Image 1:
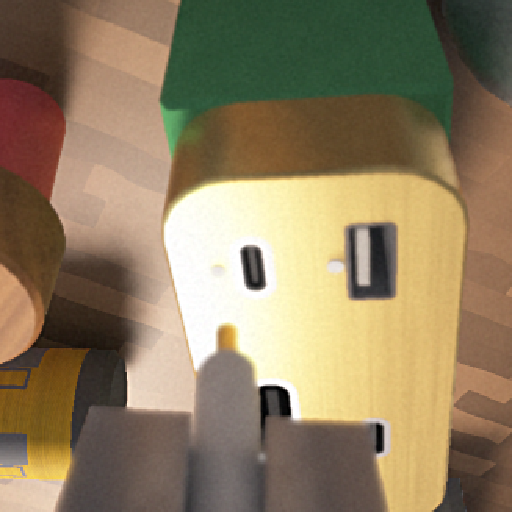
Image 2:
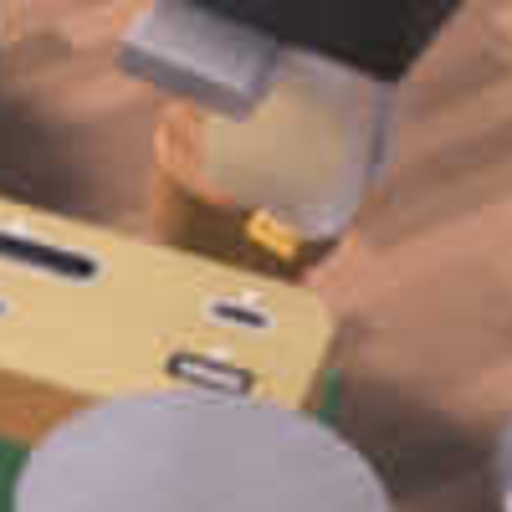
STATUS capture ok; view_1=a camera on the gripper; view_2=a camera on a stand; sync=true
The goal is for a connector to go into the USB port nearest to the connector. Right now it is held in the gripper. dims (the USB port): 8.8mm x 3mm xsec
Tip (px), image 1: (225, 352)
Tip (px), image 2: (271, 242)
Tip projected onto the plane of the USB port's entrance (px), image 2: (261, 311)
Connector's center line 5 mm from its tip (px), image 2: (281, 220)
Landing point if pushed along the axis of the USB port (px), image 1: (231, 254)
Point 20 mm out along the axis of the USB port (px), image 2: (255, 214)
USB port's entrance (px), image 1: (253, 268)
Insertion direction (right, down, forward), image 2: [-0.04, 0.61, 0.79]
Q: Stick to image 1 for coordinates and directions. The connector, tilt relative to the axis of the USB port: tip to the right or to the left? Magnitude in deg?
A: Left, 2 deg
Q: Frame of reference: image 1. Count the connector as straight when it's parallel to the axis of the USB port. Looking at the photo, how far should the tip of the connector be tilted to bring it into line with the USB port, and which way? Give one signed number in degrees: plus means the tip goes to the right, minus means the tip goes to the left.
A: 2°
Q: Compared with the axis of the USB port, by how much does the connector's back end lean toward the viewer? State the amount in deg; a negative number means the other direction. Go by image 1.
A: 13
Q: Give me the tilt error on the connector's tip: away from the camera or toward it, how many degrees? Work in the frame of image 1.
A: Away from the camera, 13°
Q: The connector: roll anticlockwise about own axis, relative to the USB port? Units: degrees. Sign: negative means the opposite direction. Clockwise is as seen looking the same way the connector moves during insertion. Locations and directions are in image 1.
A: -8
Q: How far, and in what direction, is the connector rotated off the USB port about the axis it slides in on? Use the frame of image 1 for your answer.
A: 8 degrees clockwise
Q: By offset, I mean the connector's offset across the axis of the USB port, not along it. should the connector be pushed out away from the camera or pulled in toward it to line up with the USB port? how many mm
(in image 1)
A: pushed out away from the camera, 2.3 mm
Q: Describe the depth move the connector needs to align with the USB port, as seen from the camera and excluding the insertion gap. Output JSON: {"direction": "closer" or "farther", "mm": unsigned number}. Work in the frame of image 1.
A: {"direction": "farther", "mm": 2.3}
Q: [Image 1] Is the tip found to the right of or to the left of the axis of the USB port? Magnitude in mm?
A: Left, 2.7 mm
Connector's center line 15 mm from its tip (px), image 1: (225, 471)
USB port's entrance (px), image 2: (240, 315)
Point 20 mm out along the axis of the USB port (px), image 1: (248, 420)
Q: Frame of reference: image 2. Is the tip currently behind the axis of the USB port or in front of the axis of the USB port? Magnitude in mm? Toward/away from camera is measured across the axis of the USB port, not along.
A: Behind, 1.7 mm
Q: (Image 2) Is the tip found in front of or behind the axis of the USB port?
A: Behind
